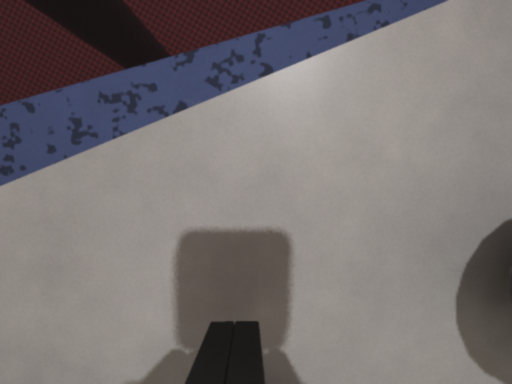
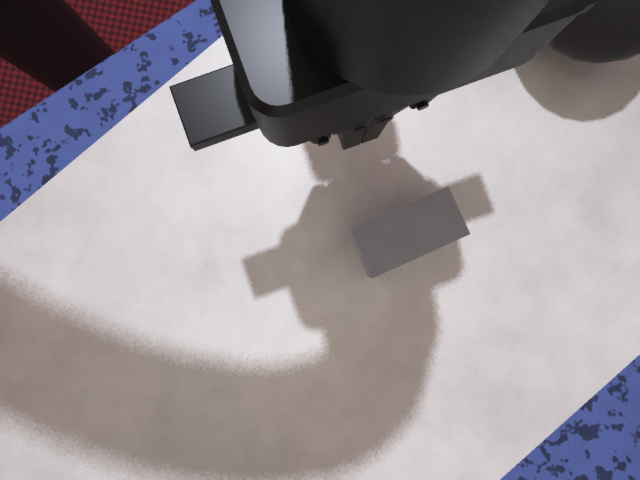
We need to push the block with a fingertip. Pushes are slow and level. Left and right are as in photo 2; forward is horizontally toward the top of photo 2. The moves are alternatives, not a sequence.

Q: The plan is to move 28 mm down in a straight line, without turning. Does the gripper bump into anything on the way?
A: Yes

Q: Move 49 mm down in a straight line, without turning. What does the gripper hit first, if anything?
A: The table

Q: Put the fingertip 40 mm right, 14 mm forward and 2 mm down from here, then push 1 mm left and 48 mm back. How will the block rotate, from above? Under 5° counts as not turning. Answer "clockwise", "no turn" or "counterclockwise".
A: clockwise

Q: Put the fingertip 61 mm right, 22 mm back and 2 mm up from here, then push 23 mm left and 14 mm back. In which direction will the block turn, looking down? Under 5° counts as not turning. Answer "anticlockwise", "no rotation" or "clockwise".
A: no rotation

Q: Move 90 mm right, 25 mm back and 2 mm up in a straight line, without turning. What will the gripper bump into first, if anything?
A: Nothing

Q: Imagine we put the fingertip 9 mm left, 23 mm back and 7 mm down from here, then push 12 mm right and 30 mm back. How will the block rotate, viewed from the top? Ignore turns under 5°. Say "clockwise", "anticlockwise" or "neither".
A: anticlockwise

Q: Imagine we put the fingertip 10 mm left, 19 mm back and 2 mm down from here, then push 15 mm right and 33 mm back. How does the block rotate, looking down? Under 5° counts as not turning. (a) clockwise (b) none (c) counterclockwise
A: c

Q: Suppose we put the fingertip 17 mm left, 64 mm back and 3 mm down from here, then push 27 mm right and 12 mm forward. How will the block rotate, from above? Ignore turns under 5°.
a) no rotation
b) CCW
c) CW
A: a

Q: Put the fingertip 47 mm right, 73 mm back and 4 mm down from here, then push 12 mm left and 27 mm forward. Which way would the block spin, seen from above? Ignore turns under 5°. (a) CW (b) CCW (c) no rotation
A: b

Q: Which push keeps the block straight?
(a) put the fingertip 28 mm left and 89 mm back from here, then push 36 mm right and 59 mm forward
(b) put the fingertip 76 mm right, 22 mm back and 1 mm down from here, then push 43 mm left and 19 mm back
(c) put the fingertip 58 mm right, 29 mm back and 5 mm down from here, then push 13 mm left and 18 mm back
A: (b)

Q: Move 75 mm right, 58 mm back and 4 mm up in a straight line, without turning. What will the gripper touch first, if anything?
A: The block
